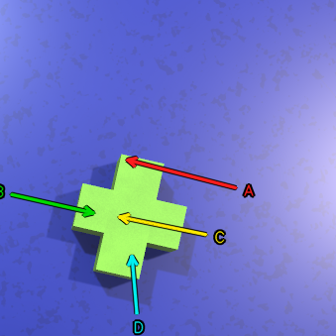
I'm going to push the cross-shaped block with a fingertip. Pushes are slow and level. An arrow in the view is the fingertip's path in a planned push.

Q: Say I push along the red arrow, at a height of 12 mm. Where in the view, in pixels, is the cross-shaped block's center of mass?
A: [127, 218]

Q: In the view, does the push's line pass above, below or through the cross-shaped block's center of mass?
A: Above it

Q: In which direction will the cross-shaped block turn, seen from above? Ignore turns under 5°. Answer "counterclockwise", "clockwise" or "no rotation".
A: counterclockwise
